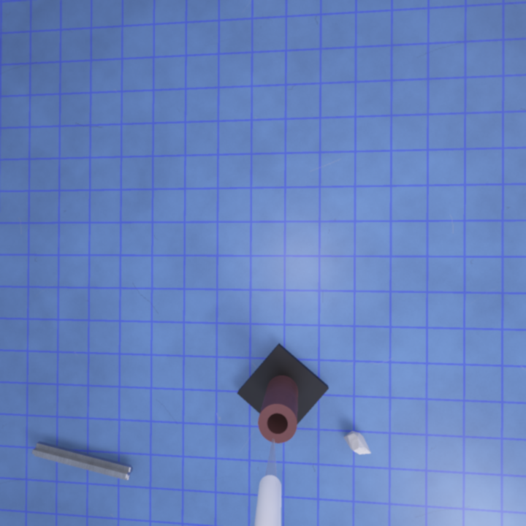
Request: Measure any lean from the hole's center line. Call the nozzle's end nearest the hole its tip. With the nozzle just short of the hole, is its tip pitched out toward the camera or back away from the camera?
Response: Back away from the camera

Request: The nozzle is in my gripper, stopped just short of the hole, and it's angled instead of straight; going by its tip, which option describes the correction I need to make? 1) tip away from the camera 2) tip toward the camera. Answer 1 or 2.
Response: 2

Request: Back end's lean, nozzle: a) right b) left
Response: a

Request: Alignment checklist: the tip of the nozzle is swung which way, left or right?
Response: left

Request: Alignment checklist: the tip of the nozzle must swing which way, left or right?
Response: right

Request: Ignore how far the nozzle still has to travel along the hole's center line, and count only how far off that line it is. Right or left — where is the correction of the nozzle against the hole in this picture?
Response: Right

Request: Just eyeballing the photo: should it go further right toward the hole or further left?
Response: It should go further right.
